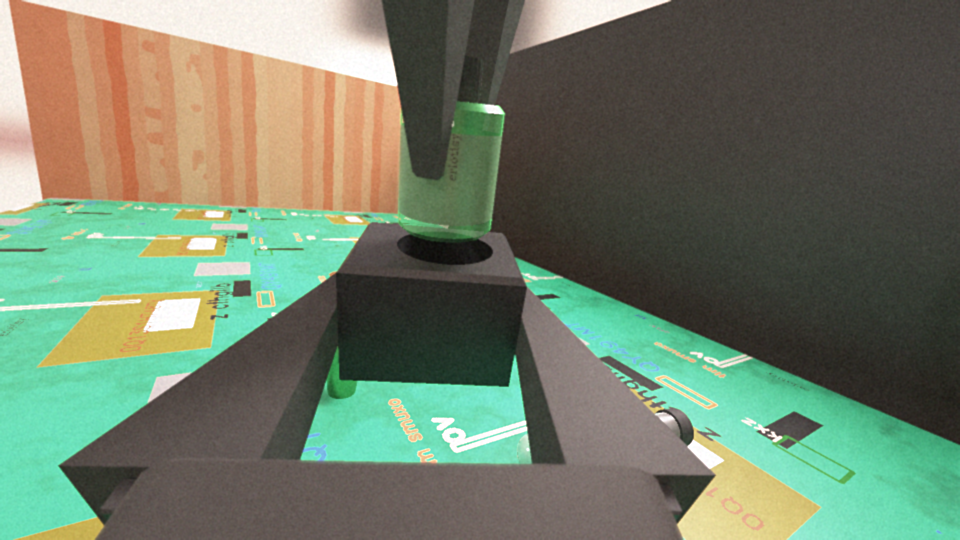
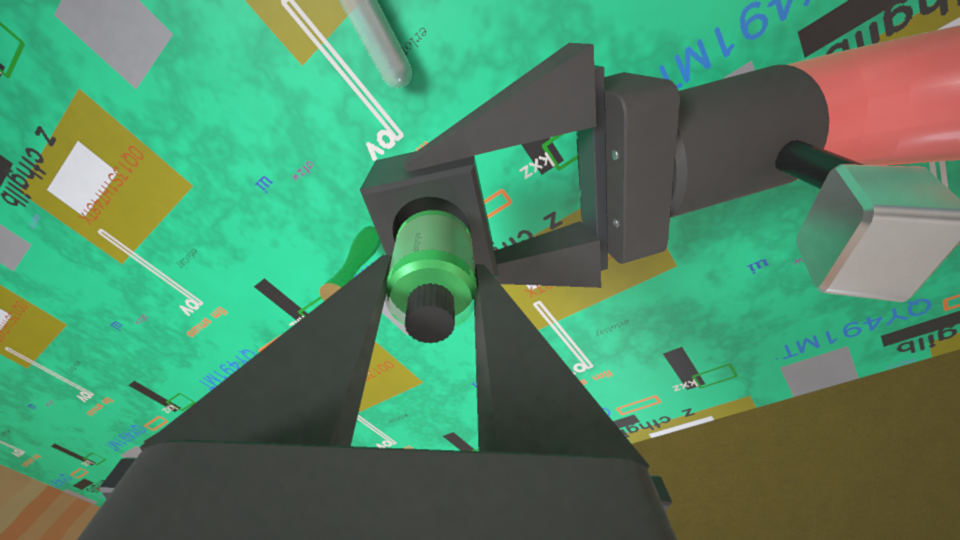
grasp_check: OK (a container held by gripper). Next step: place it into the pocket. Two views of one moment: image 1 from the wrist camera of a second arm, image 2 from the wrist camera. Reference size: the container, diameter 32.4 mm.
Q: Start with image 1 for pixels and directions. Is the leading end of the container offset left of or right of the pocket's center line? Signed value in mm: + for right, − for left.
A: -1.1
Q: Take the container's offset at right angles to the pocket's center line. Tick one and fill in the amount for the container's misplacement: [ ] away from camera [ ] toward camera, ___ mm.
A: Toward camera, 1.4 mm
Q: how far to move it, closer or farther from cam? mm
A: farther, 1.4 mm
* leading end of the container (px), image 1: [444, 228]
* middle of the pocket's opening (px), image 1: [445, 246]
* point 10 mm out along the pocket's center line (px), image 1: [448, 219]
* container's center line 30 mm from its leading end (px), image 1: [450, 140]
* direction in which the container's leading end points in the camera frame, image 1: [-0.11, 0.91, 0.40]
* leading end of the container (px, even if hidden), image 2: [434, 242]
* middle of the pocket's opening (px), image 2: [431, 233]
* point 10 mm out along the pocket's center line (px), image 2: [430, 243]
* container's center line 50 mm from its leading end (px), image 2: [430, 317]
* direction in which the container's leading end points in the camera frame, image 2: [-0.07, -0.56, 0.83]
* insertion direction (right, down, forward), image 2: [-0.06, -0.55, 0.83]
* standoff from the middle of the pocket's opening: 7.1 mm
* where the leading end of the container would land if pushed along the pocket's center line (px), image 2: [435, 234]
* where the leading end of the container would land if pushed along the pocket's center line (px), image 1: [442, 247]
